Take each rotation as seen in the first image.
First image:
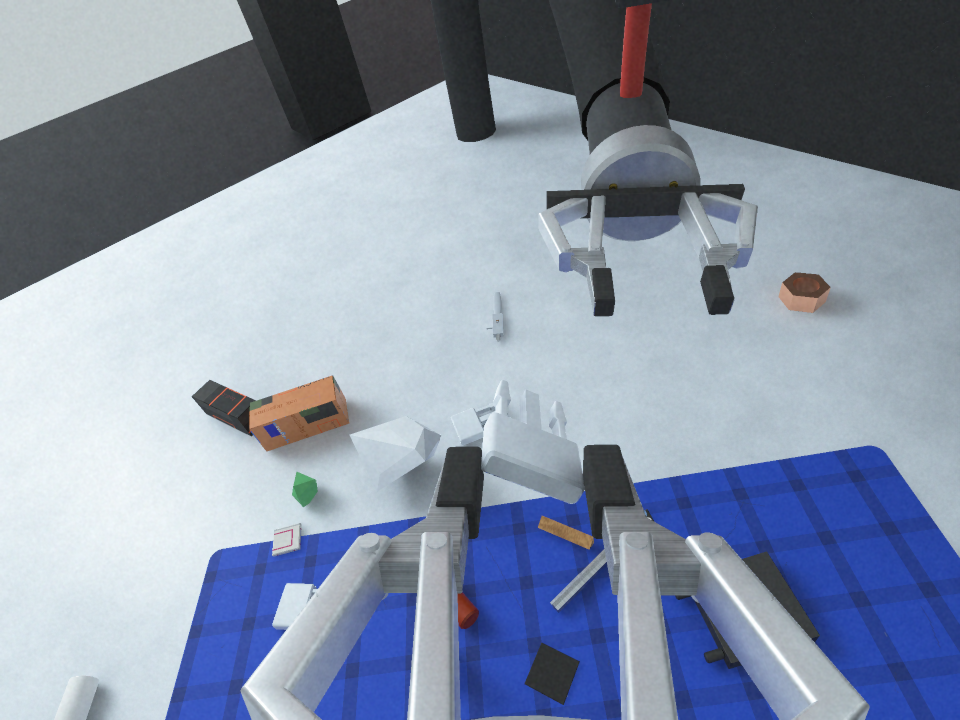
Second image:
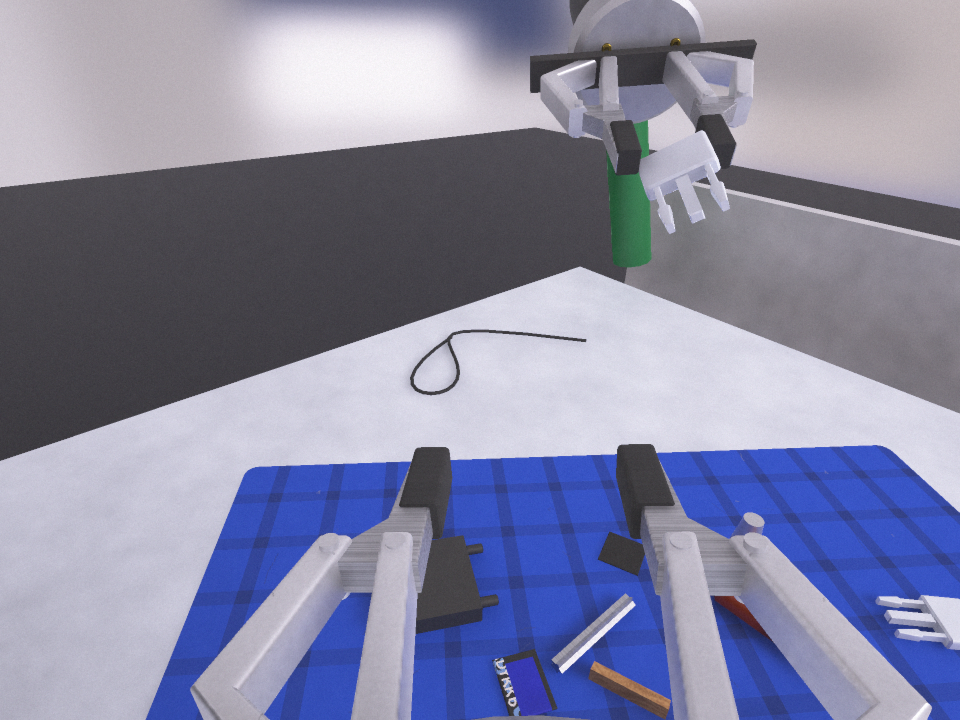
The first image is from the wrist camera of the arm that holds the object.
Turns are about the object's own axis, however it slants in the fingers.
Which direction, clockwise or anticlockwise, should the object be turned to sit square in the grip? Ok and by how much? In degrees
anticlockwise, 26°
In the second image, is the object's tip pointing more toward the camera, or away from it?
toward
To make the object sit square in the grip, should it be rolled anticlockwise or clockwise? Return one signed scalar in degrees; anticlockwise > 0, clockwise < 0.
26
